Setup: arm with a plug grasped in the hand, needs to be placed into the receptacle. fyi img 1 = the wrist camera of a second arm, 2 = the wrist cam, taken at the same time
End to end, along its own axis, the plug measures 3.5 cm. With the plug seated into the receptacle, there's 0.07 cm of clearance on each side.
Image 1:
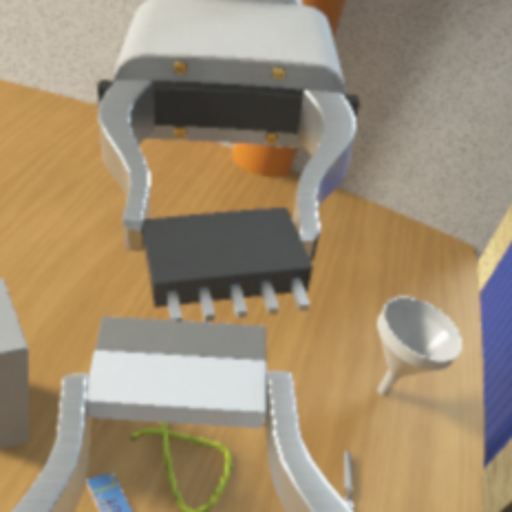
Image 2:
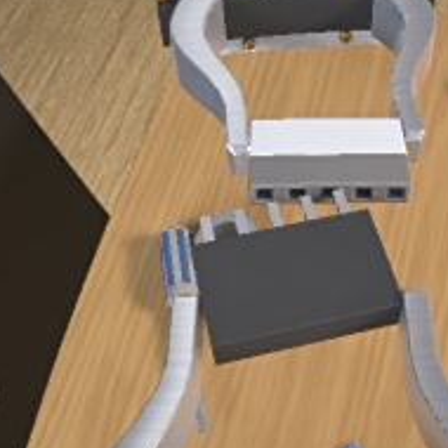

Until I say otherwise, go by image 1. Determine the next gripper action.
Swing the plug's back end 13.2° to the right and 3.3° nearer to the camera, pivoting on its leading end. Move the plug 13.9 mm to the left and 1.5 mm further from the camera. Then guide it straight in.
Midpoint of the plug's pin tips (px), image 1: (242, 314)
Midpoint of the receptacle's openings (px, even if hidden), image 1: (183, 329)
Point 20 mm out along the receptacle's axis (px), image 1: (189, 269)
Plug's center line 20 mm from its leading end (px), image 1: (225, 260)
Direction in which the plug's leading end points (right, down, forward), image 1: [0.16, 0.79, -0.59]
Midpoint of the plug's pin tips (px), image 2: (271, 205)
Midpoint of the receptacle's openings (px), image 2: (329, 194)
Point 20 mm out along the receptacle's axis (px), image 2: (333, 260)
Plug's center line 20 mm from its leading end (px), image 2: (291, 274)
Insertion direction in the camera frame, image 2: [-0.03, -0.85, 0.53]
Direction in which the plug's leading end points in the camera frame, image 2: [-0.25, -0.85, 0.47]
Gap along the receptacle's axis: 4.7 mm
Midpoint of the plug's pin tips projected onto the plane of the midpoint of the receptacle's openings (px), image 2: (271, 191)
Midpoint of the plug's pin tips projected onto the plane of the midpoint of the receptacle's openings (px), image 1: (241, 329)
